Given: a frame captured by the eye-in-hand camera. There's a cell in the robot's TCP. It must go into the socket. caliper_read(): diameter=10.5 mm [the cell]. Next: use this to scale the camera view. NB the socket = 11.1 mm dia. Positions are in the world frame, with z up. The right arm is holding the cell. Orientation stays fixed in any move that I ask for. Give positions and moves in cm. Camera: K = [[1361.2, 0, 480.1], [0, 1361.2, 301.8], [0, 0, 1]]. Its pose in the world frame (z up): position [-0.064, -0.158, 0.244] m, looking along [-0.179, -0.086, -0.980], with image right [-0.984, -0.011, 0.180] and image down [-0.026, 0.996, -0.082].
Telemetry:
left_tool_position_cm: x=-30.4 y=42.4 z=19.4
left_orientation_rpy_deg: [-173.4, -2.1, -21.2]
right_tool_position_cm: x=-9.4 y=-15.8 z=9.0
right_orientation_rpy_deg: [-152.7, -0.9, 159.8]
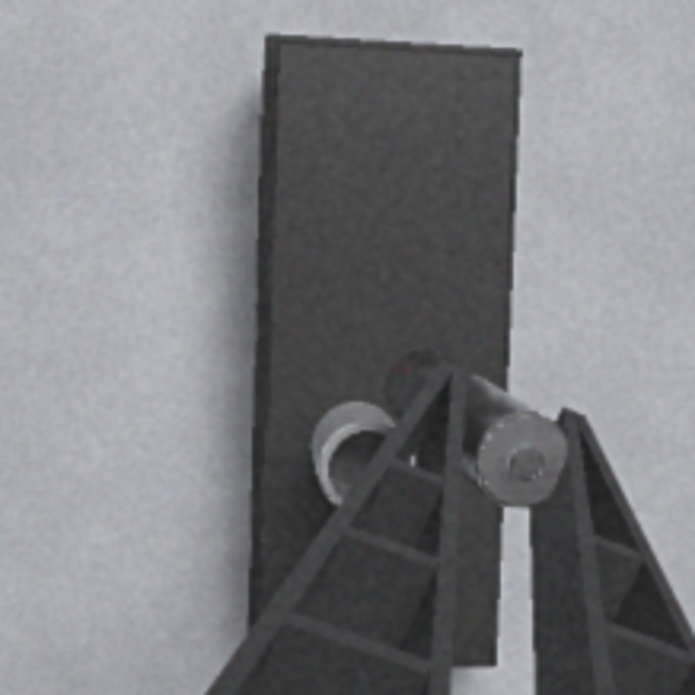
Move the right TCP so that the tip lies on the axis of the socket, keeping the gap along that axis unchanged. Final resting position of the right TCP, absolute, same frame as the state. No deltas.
x=-8.8 y=-14.5 z=8.8

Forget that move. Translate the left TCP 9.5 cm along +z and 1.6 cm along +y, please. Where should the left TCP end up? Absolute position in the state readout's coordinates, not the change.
x=-30.4 y=44.0 z=28.9
